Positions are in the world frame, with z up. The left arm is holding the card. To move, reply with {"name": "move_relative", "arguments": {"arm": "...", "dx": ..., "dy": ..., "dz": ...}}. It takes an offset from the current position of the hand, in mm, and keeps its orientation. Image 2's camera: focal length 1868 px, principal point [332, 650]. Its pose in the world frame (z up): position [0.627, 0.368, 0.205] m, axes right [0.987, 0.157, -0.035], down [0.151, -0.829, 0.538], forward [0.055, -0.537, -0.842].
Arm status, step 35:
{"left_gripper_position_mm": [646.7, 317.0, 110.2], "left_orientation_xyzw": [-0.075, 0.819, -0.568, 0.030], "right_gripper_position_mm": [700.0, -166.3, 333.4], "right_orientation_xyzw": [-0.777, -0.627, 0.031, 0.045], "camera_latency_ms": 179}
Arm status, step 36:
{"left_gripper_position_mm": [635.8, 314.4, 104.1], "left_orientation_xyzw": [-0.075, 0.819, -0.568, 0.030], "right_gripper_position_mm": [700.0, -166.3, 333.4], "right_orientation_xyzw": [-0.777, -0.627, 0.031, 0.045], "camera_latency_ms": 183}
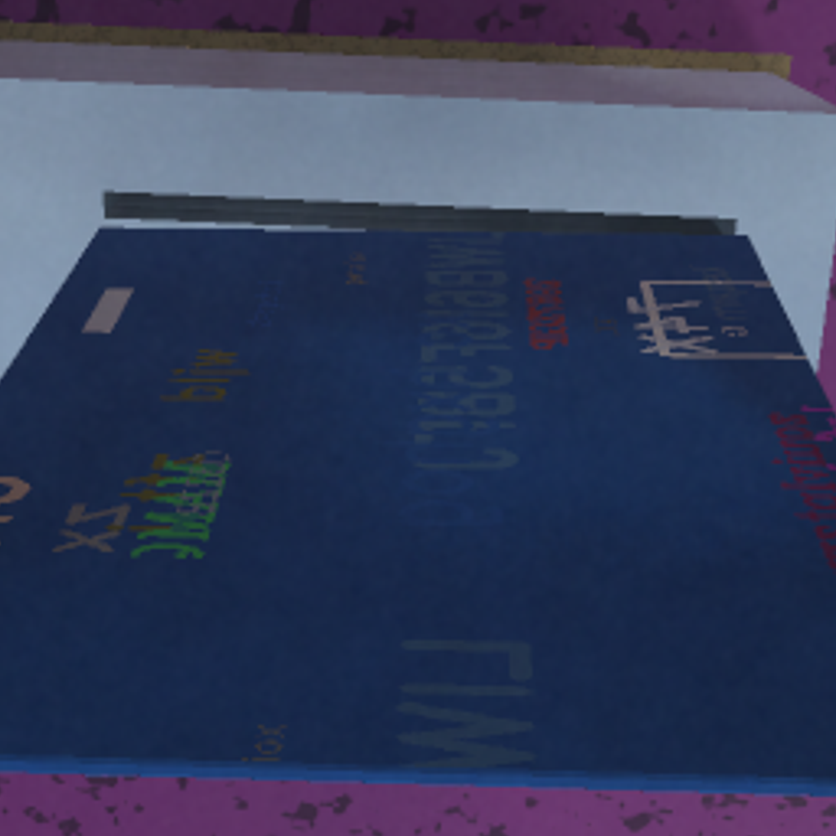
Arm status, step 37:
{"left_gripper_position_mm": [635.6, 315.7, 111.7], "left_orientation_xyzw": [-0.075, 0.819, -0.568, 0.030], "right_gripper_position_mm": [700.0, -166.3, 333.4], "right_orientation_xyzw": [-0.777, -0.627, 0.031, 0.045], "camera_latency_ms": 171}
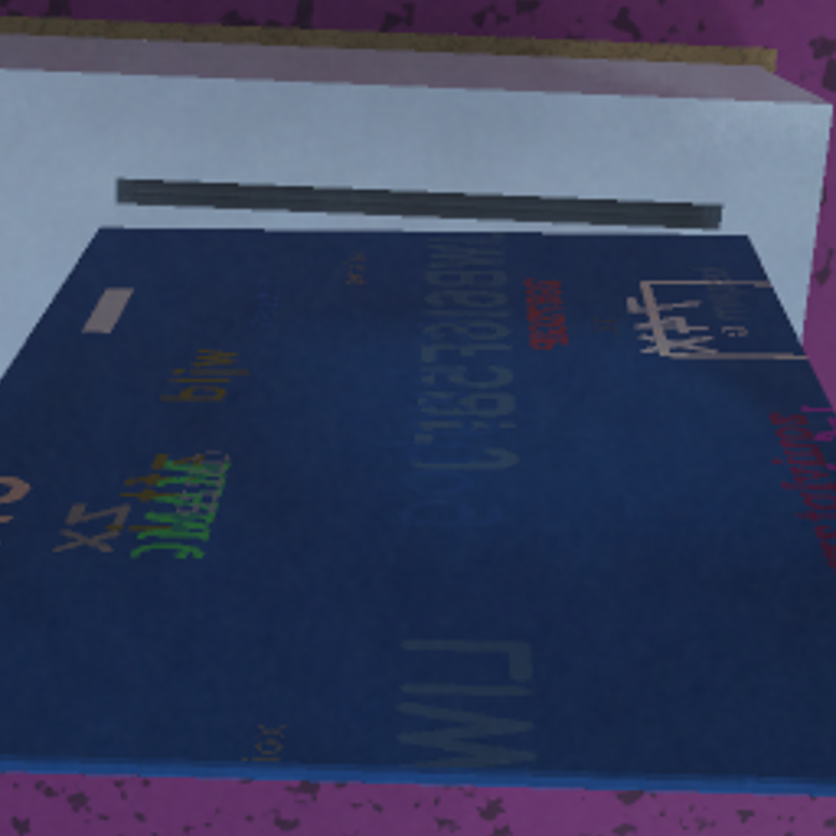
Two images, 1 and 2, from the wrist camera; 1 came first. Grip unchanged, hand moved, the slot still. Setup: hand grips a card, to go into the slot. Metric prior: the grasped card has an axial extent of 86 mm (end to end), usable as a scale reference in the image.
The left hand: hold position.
{"name": "move_relative", "arguments": {"arm": "left", "dx": 0.0, "dy": 0.0, "dz": 0.0}}
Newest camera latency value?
171 ms
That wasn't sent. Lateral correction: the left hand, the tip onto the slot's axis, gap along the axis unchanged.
{"name": "move_relative", "arguments": {"arm": "left", "dx": 0.0, "dy": 0.1, "dz": 0.0}}
